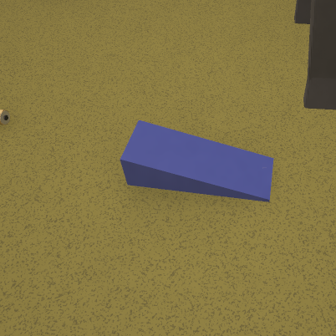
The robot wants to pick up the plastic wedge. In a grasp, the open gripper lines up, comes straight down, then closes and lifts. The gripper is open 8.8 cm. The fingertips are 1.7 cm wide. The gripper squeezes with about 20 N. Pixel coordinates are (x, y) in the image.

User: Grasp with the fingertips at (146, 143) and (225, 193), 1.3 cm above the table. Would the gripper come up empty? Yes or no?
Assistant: Yes
